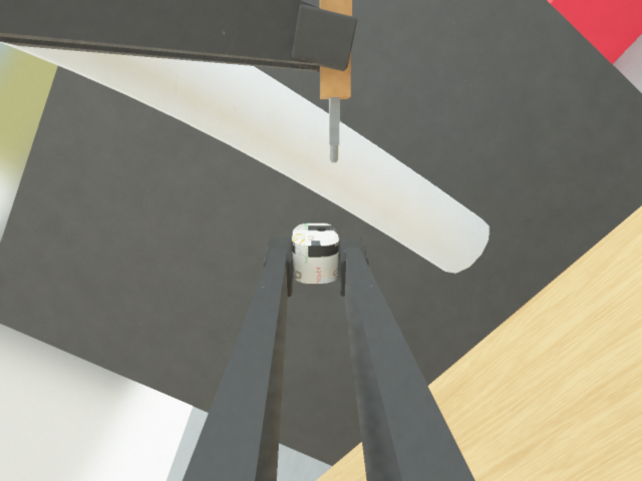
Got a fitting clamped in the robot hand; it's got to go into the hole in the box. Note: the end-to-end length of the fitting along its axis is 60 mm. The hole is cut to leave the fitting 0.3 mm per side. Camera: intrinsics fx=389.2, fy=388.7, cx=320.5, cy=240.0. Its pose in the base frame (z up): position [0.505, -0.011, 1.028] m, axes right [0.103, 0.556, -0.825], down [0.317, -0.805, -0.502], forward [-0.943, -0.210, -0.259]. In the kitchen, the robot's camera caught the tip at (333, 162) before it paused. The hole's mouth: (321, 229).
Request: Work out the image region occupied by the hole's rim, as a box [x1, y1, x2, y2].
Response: [316, 227, 326, 231]

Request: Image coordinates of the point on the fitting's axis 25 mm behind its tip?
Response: (334, 92)

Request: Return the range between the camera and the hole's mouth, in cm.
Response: 15.0 cm

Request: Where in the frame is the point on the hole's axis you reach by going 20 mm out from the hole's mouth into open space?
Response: (321, 177)

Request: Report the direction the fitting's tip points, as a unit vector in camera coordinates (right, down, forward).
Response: [0.00, 0.96, 0.28]

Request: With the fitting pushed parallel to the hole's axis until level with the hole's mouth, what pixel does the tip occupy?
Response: (333, 224)

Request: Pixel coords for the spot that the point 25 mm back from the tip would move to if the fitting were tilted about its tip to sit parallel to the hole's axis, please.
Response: (334, 92)

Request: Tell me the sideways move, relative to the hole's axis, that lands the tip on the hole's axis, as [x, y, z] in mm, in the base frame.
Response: [6.8, -3.1, 4.6]

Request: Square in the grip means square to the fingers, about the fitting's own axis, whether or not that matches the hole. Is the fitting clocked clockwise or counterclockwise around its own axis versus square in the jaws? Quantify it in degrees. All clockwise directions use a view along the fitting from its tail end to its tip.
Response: Unclear from this view: probably between 29° clockwise and 8° counterclockwise. A closer look or another angle would help.

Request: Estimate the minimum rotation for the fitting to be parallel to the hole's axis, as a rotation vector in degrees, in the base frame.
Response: [0, 1, -2]

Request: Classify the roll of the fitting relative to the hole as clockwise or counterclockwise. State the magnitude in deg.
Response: Unclear from this view: probably between 31° clockwise and 7° counterclockwise. A closer look or another angle would help.

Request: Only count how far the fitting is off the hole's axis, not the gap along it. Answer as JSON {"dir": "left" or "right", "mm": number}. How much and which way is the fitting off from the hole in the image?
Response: {"dir": "right", "mm": 4.6}

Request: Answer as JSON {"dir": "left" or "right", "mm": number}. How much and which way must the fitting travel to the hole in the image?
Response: {"dir": "left", "mm": 4.6}

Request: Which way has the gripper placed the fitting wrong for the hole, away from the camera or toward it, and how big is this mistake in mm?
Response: Away from the camera, 7.4 mm.

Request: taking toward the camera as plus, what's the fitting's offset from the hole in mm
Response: -7.4 mm

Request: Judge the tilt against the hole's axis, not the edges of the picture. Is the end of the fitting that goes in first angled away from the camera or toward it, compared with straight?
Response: toward

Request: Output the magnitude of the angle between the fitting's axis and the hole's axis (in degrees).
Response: 2
